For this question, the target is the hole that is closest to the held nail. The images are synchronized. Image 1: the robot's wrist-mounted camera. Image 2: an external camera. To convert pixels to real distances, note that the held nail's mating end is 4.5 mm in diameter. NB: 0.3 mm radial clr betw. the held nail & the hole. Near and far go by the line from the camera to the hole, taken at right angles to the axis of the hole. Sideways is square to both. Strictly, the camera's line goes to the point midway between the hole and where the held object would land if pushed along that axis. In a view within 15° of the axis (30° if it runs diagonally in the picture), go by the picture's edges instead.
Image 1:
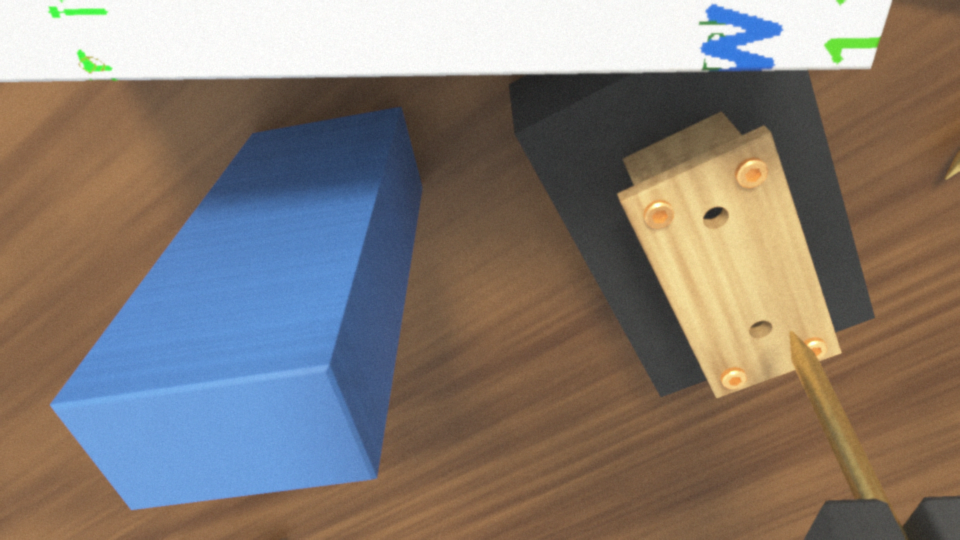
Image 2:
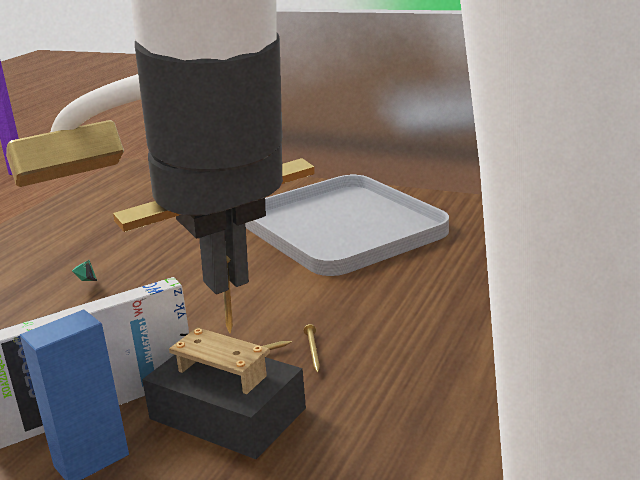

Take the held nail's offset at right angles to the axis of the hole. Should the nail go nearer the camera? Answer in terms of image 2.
Yes
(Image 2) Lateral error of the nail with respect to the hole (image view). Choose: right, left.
Left
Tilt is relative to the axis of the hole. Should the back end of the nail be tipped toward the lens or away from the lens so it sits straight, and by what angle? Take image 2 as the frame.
Away from the lens, 7°
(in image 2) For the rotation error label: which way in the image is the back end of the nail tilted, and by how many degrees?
Right, 2°
